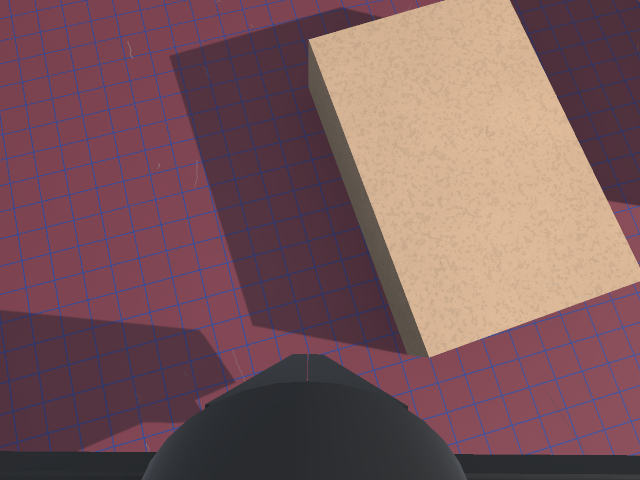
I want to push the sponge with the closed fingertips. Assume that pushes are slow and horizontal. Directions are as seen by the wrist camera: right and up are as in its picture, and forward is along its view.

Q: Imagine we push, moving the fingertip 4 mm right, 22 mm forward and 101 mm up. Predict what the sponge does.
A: It slides, and turns clockwise by about 10° (seen from above).

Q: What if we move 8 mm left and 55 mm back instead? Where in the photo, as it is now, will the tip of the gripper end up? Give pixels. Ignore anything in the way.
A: [248, 474]

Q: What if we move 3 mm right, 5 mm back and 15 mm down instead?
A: [319, 436]

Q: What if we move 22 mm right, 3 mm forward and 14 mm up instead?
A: [384, 324]
